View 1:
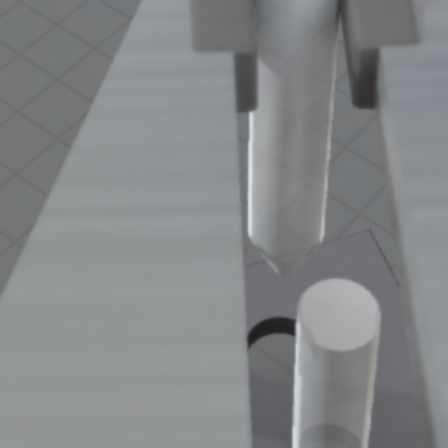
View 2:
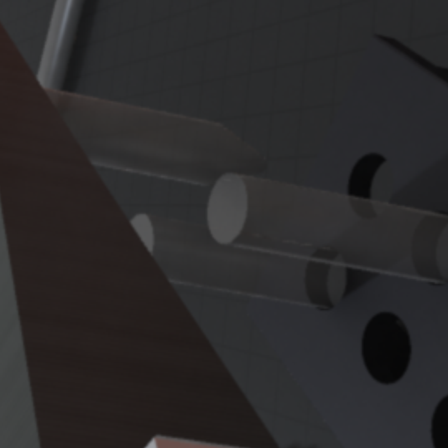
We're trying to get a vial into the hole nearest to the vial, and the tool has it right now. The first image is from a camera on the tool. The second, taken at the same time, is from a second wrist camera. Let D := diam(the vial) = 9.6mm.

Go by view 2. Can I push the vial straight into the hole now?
Yes. It's lined up and straight, so guide it straight in.
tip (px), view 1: (284, 268)
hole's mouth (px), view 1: (280, 348)
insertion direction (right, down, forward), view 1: [0.03, 0.77, 0.64]
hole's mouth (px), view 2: (369, 185)
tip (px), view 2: (262, 164)
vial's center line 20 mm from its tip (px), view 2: (143, 140)
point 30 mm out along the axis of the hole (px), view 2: (196, 150)
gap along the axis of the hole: 19.1 mm
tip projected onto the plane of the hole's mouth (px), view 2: (371, 186)
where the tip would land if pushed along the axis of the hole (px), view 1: (282, 350)

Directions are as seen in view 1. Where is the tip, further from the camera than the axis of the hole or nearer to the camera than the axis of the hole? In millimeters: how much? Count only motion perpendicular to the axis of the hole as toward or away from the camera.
0.3 mm nearer
